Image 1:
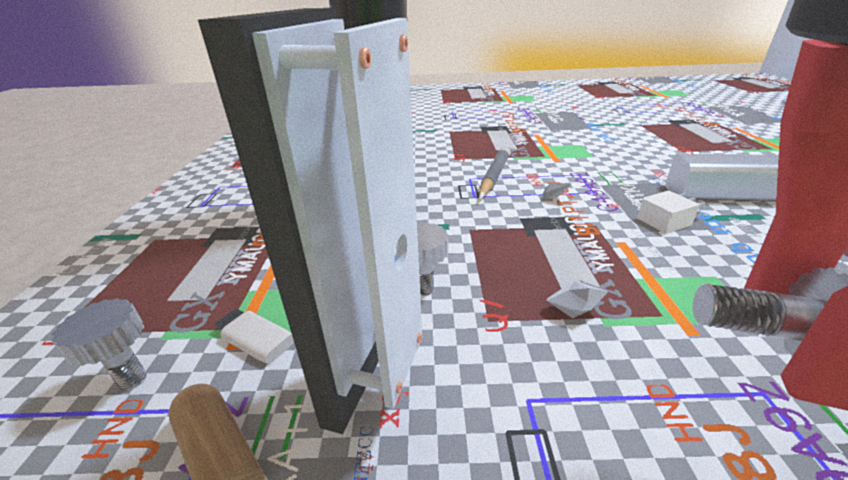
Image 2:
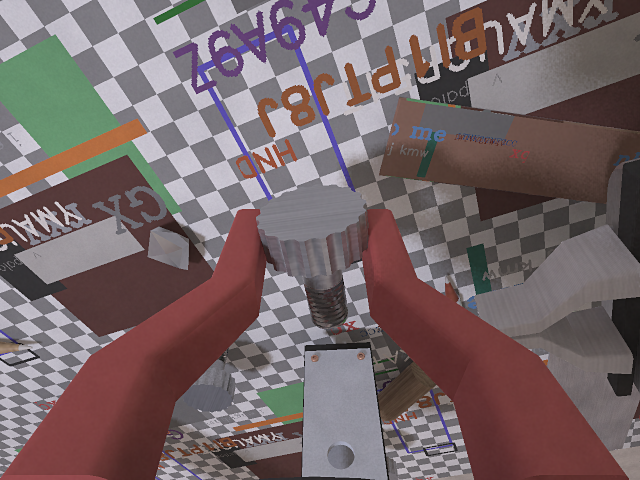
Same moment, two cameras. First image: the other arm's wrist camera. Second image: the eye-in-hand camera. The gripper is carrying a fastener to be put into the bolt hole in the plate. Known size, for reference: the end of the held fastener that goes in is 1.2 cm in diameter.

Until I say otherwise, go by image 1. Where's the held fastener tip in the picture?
(702, 304)

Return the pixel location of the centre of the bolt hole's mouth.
(401, 252)

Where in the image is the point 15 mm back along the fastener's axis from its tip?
(763, 313)

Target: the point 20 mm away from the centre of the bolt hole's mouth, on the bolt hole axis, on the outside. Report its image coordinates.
(460, 261)

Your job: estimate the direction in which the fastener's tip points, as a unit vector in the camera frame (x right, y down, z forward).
[-0.98, -0.13, 0.17]

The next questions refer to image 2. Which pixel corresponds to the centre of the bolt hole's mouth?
(340, 454)

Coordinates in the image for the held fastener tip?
(329, 316)

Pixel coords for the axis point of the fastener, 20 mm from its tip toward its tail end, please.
(320, 266)

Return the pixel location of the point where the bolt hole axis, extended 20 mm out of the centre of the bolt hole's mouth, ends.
(339, 432)

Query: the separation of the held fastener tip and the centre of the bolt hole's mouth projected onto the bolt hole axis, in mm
88

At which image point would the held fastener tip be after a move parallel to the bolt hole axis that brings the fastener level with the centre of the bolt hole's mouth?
(340, 449)

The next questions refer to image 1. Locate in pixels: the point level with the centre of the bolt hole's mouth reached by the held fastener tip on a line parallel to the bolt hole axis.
(401, 258)

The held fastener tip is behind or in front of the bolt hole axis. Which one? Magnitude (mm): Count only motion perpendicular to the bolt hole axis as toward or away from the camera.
1 mm behind

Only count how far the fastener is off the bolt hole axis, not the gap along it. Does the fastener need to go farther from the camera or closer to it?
Closer to the camera, by 1 mm.

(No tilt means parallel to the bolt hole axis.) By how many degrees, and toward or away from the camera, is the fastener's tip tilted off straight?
5 degrees, toward the camera.

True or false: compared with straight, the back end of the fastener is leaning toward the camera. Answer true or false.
false
